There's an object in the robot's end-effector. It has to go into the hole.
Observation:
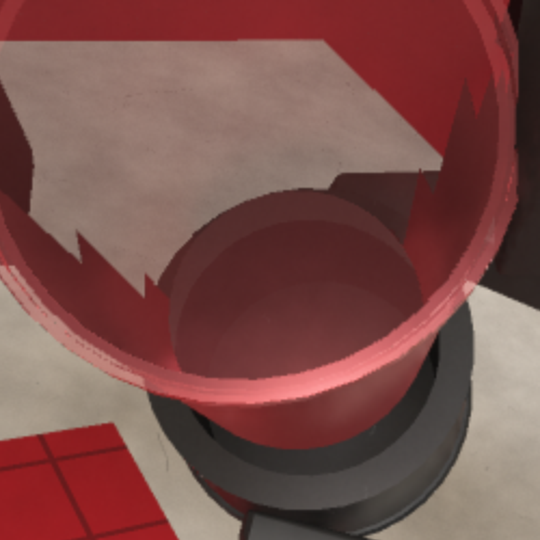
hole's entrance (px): (307, 345)
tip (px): (296, 317)
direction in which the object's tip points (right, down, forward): [0.00, 0.06, 1.00]
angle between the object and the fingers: 10 degrees
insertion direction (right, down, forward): [0.03, 0.15, 0.99]
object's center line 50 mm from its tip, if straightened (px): (253, 169)
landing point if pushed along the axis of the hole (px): (306, 351)
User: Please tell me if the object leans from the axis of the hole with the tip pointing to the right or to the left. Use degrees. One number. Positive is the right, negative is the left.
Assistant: 0
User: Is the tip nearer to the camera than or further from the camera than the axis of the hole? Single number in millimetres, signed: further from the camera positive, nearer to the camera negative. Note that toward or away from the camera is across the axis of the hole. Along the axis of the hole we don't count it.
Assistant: -1.0
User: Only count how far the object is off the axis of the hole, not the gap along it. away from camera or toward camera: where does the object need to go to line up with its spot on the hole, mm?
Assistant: away from camera, 1.0 mm
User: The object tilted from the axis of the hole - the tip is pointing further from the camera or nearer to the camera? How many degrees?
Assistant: further, 6 degrees
